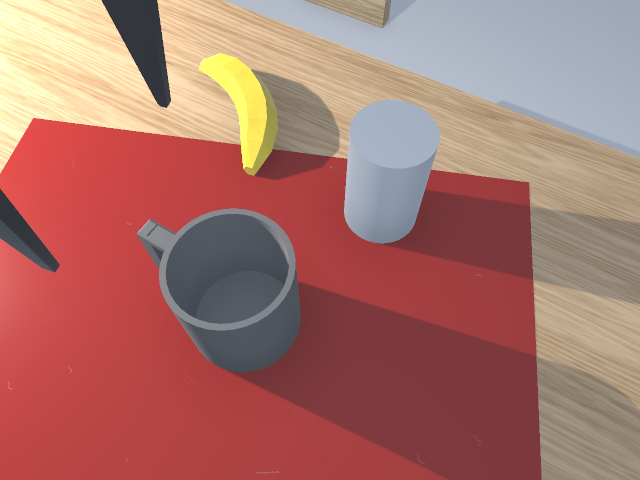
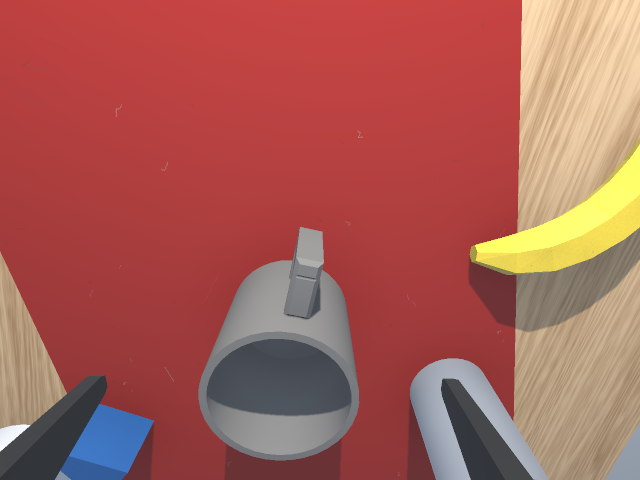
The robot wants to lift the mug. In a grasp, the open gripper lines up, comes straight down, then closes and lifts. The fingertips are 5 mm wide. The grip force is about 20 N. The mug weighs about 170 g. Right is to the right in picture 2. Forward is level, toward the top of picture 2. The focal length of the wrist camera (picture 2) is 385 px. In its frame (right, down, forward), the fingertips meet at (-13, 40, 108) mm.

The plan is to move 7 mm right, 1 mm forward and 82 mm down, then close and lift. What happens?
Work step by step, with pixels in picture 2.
Open fingertips: (207, 262) and (403, 265)
Their height above the table: 42 mm
Way in: clear.
The fingers overlap it by 22 mm from their tips.
Width at the pads: 14 mm
Once gripped, the pads press on it head-on.
Weight: about 170 g
Center of mass: (288, 333), 47 mm horizontally from the middle of where it's gripped
The pads can hold that.
Answer: It's held firmly, and lifts cleanly.
